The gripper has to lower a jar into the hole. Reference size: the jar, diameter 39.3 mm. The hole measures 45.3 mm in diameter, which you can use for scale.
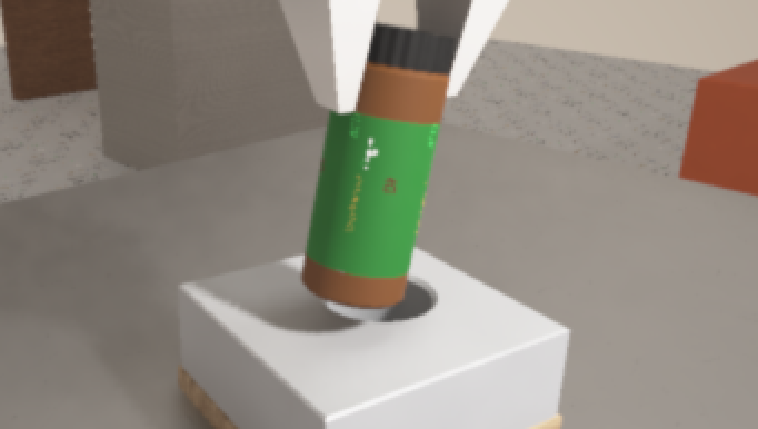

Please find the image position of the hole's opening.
(378, 293)

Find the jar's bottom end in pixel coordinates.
(351, 290)

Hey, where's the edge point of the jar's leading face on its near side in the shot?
(350, 307)

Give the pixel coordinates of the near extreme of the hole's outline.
(377, 319)

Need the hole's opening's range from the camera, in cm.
33.4 cm

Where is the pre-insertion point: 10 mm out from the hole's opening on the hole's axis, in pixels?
(379, 271)

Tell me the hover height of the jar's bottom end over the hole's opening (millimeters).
14.2 mm

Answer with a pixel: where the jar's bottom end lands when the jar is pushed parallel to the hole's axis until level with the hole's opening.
(350, 323)

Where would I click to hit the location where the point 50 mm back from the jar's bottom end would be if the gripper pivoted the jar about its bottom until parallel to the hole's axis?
(356, 163)

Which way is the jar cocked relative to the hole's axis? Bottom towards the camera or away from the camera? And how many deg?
Towards, 7 degrees

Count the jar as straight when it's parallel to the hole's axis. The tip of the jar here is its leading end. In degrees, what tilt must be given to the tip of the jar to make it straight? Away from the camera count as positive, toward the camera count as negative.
+7°

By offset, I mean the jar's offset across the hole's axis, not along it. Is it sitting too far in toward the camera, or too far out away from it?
Too far in toward the camera
